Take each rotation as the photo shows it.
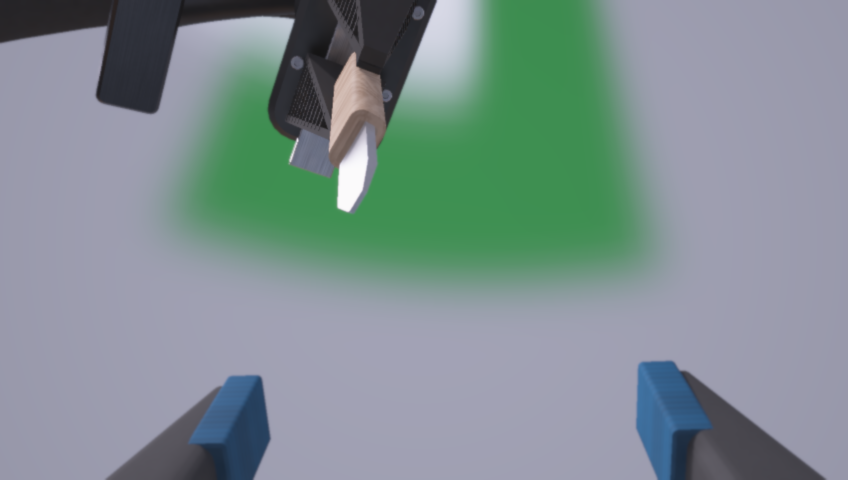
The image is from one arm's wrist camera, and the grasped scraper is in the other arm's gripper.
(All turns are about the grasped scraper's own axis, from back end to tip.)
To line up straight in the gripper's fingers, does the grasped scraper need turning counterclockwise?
Yes
